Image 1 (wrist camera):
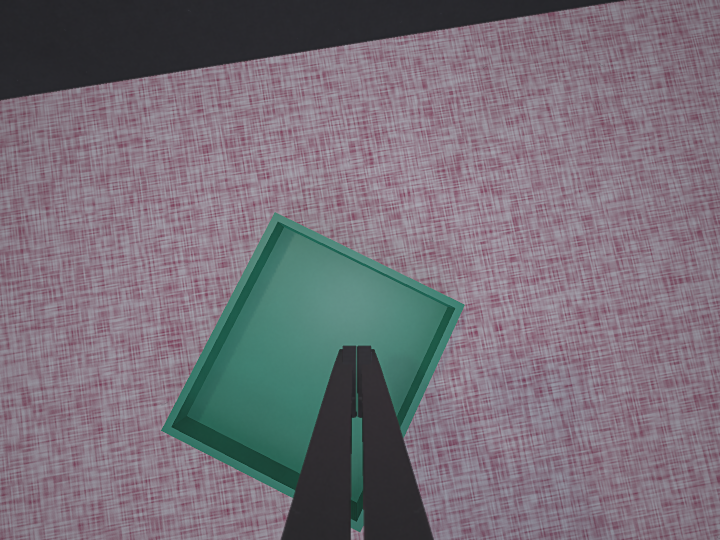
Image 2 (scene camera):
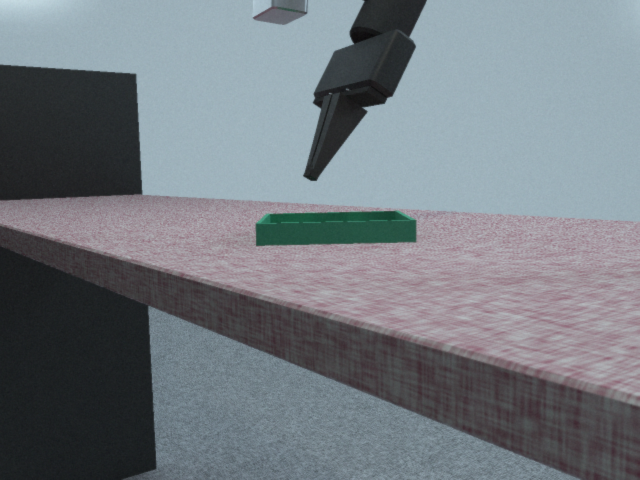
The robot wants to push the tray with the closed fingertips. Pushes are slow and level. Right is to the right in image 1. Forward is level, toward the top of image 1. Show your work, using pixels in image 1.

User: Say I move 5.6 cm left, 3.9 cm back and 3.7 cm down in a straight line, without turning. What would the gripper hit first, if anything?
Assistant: Path of the gripper's tip: [356, 354] to [252, 414]
Height above the table: 5.3 cm to 1.6 cm
Nothing is in the way.
Answer: Nothing
